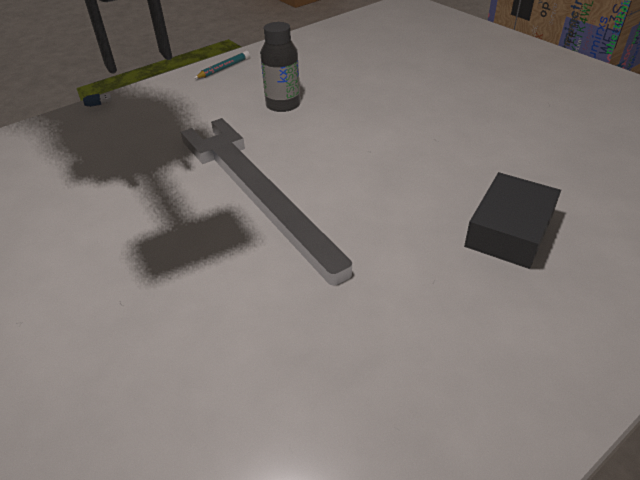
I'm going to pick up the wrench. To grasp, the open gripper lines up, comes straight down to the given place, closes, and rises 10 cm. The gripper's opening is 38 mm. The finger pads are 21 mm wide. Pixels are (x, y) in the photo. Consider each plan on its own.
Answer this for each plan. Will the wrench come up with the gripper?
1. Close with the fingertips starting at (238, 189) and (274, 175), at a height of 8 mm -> Yes.
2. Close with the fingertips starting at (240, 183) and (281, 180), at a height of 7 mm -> No.
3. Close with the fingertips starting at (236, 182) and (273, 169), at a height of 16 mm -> No.
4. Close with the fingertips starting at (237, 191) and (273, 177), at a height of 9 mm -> Yes.
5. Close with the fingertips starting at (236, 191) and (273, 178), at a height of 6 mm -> Yes.
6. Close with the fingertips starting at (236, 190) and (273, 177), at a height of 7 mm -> Yes.
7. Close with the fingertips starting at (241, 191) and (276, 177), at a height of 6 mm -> Yes.
